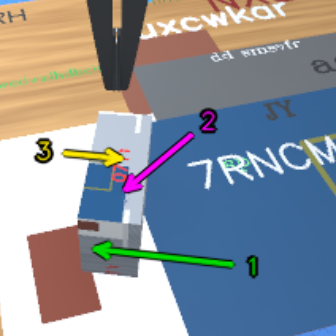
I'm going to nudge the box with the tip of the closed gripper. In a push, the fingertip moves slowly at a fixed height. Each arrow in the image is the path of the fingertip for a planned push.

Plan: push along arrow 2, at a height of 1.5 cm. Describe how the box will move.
It slides, and turns counterclockwise by about 25° (seen from above).
